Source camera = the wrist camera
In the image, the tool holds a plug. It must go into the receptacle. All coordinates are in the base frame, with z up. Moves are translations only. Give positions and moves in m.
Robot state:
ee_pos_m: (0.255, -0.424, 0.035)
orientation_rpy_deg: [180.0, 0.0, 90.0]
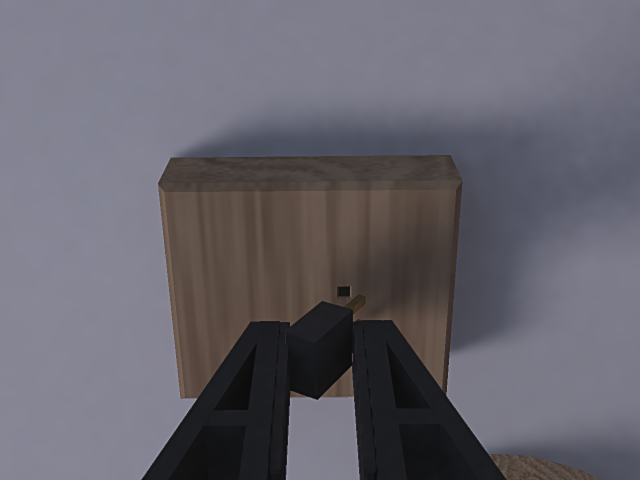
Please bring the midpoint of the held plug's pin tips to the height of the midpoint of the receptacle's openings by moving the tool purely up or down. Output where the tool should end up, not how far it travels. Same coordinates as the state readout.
(0.255, -0.424, 0.033)
